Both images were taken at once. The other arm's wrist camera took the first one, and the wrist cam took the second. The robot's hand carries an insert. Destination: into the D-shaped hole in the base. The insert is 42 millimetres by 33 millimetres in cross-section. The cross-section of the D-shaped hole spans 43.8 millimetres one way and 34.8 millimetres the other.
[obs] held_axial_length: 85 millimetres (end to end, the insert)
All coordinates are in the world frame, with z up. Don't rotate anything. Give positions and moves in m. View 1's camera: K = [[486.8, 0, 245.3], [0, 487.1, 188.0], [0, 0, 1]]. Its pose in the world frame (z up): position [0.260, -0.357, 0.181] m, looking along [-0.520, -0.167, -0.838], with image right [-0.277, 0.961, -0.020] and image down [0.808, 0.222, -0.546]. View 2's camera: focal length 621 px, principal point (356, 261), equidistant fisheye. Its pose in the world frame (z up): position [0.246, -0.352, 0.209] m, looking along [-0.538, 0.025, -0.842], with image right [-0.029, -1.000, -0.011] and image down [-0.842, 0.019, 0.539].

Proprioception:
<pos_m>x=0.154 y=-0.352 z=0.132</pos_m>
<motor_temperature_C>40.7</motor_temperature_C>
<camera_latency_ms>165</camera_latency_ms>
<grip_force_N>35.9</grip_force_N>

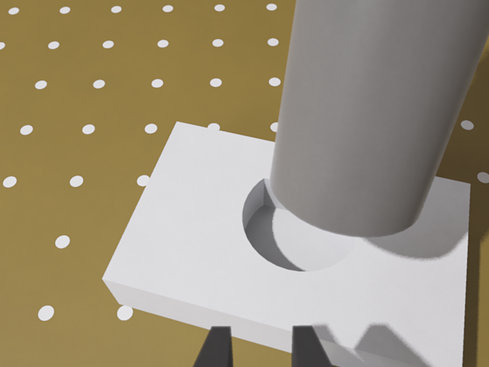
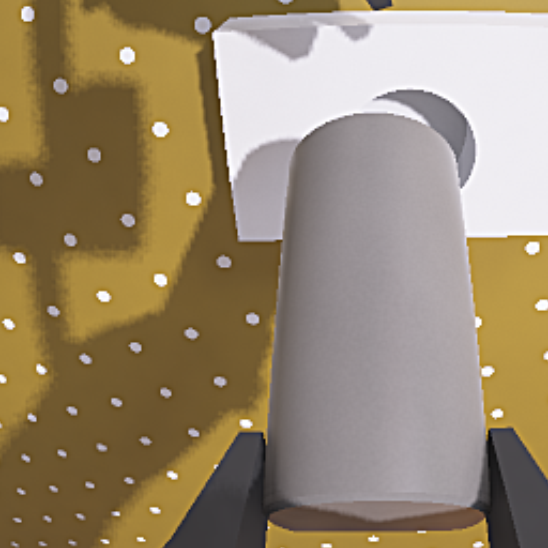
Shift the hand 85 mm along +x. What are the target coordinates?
x=0.239 y=-0.352 z=0.132
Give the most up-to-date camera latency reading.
165 ms
